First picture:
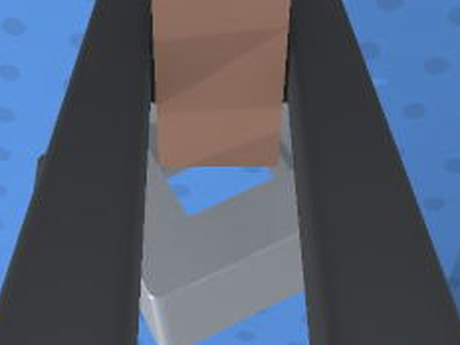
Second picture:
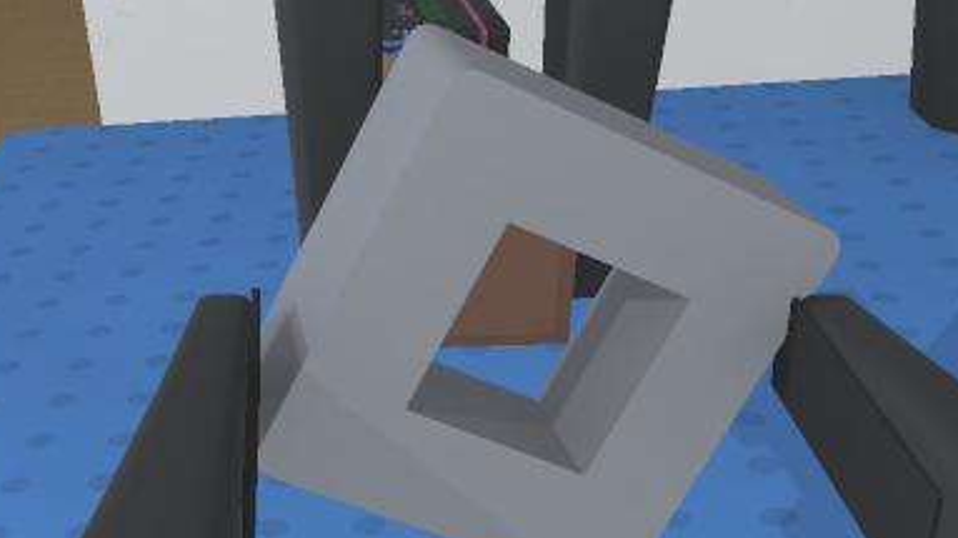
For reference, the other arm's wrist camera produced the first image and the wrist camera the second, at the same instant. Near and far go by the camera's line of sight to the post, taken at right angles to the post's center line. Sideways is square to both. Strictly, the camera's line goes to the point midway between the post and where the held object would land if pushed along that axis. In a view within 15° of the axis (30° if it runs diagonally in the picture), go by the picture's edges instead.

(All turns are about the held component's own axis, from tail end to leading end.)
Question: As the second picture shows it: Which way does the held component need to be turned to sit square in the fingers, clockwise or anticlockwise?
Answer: Anticlockwise

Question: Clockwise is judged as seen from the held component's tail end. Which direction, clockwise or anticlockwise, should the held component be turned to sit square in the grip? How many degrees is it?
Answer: Anticlockwise, 26 degrees

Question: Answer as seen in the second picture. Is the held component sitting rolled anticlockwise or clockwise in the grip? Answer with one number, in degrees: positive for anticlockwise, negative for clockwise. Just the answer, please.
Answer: -26

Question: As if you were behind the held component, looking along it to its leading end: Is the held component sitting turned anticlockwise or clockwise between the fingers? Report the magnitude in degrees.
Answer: Clockwise, 26 degrees
